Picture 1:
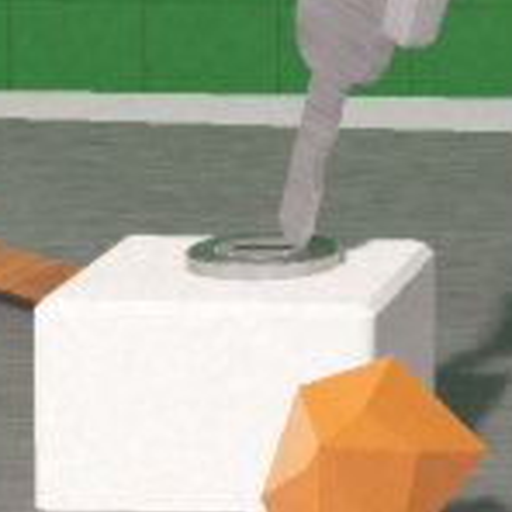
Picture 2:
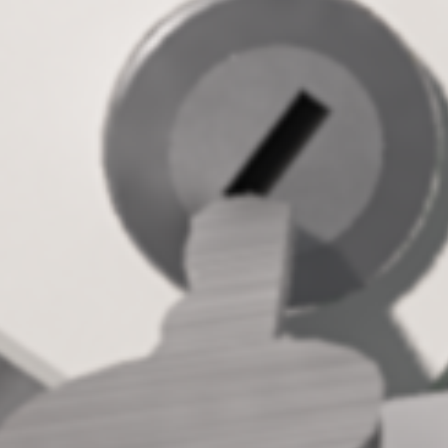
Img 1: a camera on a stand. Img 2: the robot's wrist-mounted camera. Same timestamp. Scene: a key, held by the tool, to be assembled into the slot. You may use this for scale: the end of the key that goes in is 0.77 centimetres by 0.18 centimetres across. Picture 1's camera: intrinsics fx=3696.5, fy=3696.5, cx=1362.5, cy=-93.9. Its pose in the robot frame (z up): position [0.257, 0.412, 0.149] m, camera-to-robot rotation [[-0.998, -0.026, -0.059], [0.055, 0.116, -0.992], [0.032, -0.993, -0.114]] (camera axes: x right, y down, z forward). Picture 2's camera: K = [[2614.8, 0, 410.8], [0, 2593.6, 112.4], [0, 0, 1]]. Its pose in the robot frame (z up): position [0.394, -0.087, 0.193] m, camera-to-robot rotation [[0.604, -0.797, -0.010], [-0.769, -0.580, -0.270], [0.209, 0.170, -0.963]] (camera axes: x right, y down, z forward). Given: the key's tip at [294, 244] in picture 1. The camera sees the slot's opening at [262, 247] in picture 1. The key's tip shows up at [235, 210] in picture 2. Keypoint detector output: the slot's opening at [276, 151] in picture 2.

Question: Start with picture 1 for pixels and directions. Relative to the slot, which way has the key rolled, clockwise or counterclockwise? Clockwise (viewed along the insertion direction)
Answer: Clockwise
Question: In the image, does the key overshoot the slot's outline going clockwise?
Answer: Yes.
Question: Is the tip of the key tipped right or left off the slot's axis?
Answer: Left
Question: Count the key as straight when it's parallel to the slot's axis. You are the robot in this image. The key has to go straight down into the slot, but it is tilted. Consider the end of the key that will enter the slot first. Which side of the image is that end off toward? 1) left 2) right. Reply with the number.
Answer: 1
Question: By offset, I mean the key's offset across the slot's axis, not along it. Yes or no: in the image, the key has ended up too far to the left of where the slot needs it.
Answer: No
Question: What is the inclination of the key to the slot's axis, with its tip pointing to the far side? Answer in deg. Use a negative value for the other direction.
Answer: 8
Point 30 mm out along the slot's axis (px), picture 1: [262, 44]
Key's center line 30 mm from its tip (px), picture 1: [339, 51]
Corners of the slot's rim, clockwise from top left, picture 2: [301, 87], [333, 110], [252, 216], [220, 193]
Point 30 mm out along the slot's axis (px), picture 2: [368, 257]
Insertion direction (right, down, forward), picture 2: [-0.21, -0.17, 0.96]
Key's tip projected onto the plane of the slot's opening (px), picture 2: [234, 209]
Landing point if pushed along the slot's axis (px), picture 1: [294, 247]
